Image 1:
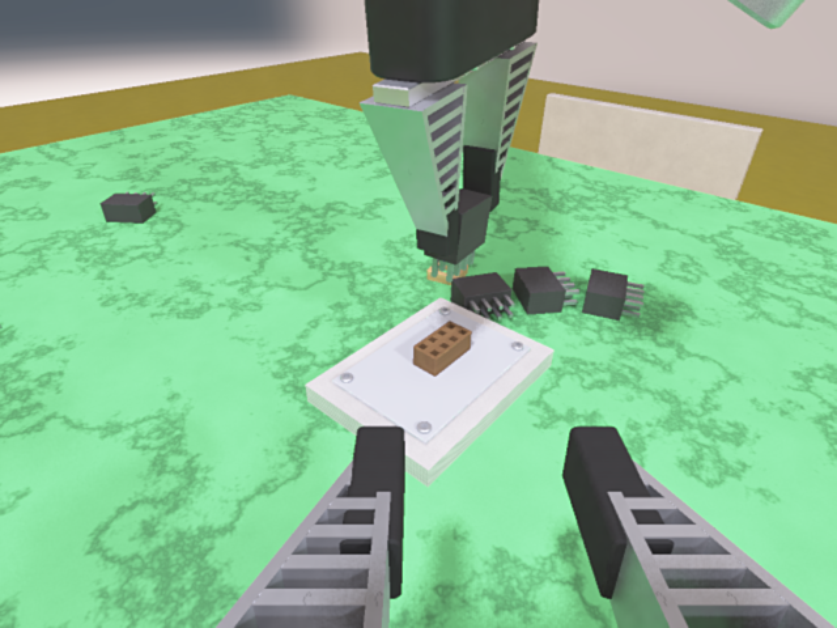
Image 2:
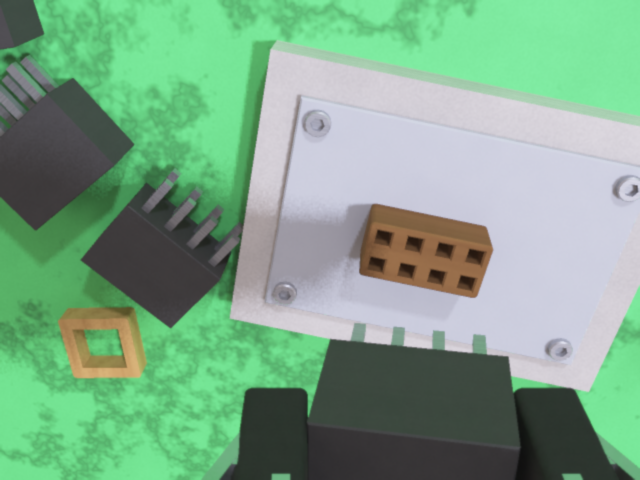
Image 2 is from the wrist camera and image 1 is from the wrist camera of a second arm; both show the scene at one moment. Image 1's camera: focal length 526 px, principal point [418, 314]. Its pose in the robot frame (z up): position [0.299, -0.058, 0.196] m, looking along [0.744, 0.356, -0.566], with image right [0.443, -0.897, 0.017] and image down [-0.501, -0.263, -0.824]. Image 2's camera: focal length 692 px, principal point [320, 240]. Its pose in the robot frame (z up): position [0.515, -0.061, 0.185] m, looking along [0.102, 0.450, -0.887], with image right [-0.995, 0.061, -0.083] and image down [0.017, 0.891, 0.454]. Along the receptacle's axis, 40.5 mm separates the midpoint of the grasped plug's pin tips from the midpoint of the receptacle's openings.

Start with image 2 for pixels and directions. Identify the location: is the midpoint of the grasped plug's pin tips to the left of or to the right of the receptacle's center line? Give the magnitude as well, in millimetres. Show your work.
Leading end at [417, 350], receptacle at [425, 261]
Gap along the axis ≈ 40.5 mm
Pushed straight in, it lands at [410, 256]
Its miss has a component of 13.8 px to the left
Scale that way ≈ 3.91 px/mm
Offset = 13.8 / 3.91 = 3.5 mm
=> 3.5 mm left
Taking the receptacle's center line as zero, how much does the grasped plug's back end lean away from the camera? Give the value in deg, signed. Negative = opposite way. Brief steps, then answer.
If it were straight, the grasped plug would be seen about 36° from end-on
It's seen about 35° from end-on
Its back end leans 36 - 35 = 1° nearer to the camera, so its leading end points further from the camera
=> -1
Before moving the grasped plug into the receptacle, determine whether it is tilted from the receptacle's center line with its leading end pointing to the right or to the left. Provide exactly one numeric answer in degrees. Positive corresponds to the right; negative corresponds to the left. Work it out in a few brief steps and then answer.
Leading end at [417, 350]
30 mm back along its center line: [409, 452]
If it were straight, that would be at [424, 456]
The difference has a component of 14.8 px to the left
At about 6.01 px/mm, that's 14.8 / 6.01 = 2.5 mm
Its back end leans asin(2.5 / 30) = 5° that way, so its leading end points to the right
=> +5
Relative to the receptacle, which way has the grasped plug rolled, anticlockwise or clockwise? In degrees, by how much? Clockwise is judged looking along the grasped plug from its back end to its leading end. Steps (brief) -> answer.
Across its leading end, its midline runs from [353, 343] to [482, 356]
Matched to the receptacle, that would run from [355, 334] to [480, 366]
So it's rolled about 11° anticlockwise
=> 11° anticlockwise
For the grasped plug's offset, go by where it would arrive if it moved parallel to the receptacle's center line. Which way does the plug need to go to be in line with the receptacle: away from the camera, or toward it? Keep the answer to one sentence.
It needs to go away from the camera.
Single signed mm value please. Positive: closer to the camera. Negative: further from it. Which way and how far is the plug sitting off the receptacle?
1.9
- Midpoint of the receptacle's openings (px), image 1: [443, 338]
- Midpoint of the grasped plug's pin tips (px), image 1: [452, 269]
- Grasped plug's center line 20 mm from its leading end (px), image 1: [457, 231]
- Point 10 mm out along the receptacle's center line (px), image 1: [444, 323]
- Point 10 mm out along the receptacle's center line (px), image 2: [427, 281]
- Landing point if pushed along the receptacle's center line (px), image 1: [448, 335]
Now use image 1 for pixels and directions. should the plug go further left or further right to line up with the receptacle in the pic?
further left
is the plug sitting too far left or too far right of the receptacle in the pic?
too far right
